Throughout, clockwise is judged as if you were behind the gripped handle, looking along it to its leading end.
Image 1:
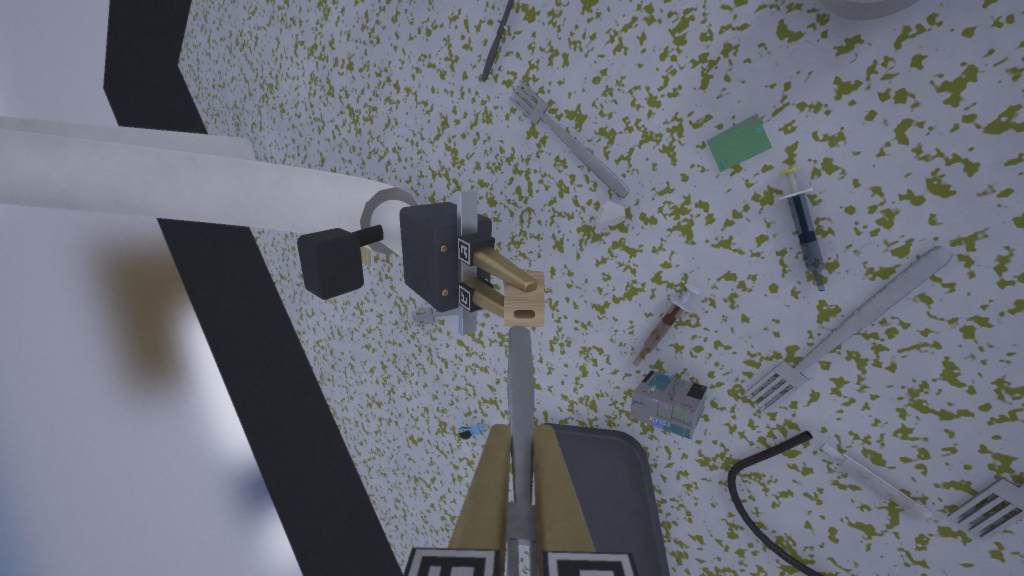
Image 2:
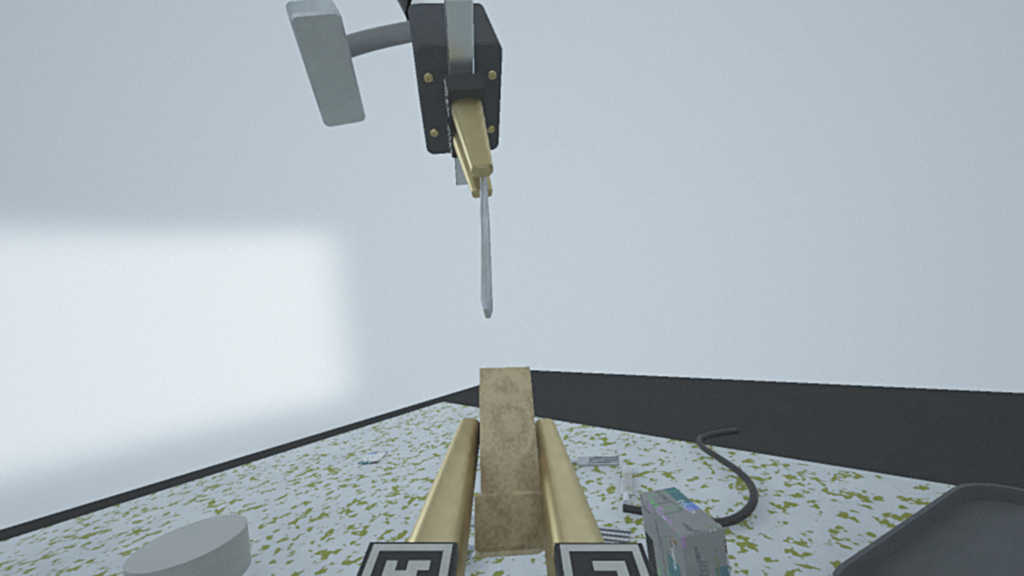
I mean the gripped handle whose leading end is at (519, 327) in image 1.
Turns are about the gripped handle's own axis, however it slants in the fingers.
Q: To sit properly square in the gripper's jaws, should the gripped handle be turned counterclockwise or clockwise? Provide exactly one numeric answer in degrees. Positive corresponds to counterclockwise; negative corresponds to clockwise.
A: 9
